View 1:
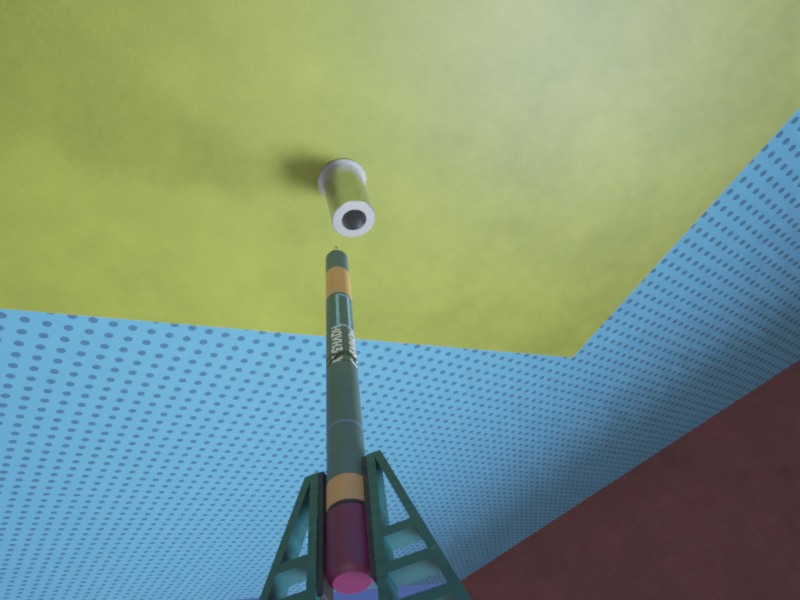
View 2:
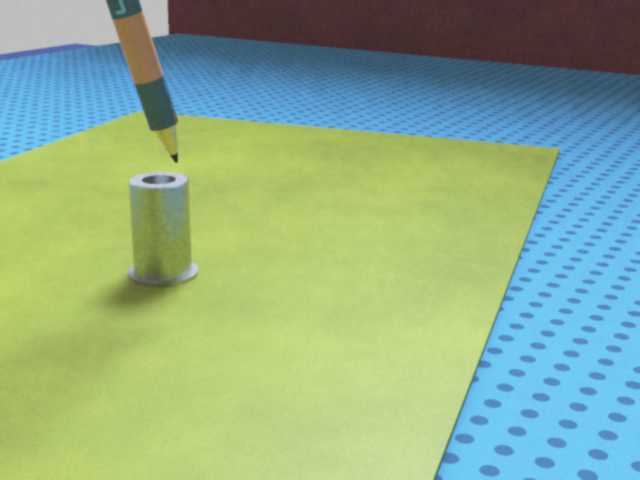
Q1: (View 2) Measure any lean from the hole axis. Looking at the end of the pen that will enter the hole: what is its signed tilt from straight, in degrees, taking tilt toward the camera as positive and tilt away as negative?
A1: -5°

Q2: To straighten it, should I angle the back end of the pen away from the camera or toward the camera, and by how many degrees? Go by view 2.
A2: Away from the camera, 5 degrees

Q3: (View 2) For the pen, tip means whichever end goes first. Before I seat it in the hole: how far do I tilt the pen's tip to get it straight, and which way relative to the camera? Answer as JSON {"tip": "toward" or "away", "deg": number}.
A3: {"tip": "toward", "deg": 5}

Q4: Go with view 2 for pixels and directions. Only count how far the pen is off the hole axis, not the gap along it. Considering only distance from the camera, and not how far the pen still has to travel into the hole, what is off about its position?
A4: It is too close to the camera

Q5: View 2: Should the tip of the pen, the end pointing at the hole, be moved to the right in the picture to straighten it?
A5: No

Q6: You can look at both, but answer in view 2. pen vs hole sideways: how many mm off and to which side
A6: 5.7 mm, right

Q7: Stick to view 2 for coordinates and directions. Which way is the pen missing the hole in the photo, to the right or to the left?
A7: It's missing it to the right.

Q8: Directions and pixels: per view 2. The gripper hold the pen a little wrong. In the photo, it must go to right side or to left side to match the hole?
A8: Left side
